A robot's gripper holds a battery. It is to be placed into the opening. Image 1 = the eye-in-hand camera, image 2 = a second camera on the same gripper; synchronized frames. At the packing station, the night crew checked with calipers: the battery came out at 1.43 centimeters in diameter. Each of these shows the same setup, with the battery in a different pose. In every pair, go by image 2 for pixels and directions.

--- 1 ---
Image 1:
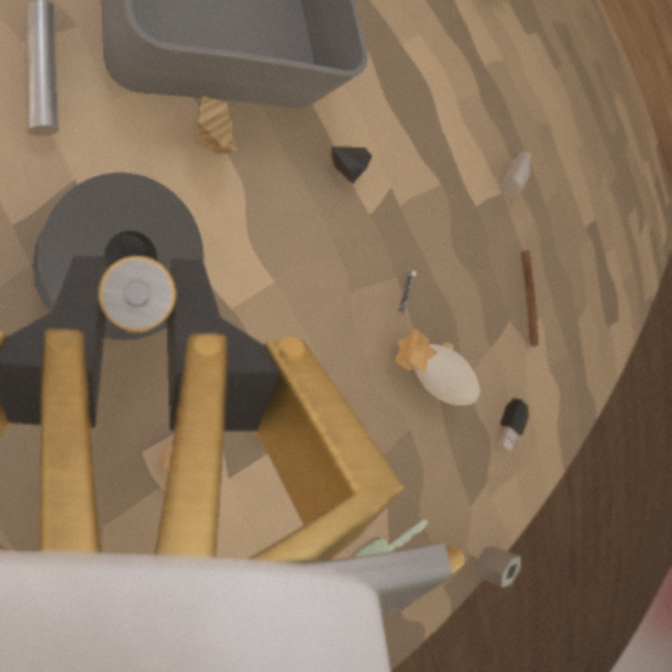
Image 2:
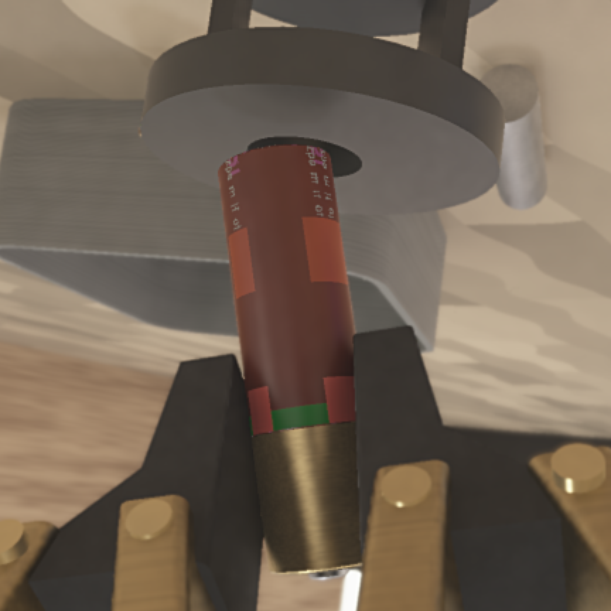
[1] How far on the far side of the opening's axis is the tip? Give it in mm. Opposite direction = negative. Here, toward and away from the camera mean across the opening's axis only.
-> -14.6
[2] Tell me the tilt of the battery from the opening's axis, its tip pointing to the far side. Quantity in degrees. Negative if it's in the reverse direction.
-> 1
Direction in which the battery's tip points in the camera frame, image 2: [-0.13, -0.98, 0.13]
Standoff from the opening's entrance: 6.3 mm

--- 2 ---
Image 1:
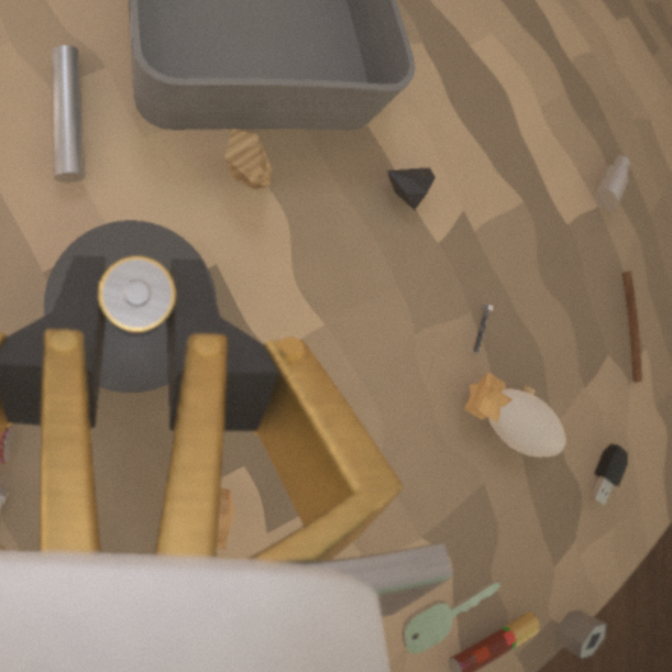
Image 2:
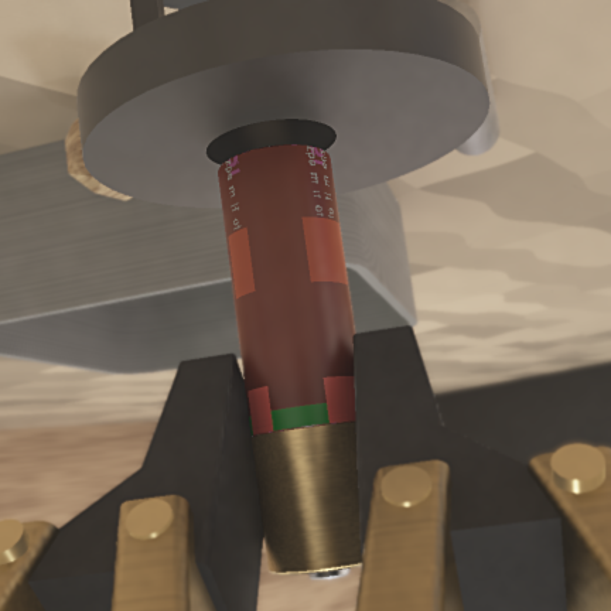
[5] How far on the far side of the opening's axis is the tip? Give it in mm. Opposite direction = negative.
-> 0.0
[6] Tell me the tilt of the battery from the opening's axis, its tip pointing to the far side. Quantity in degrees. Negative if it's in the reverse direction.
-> 0
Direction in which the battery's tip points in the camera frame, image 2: [-0.13, -0.98, 0.13]
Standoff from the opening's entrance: 2.4 mm
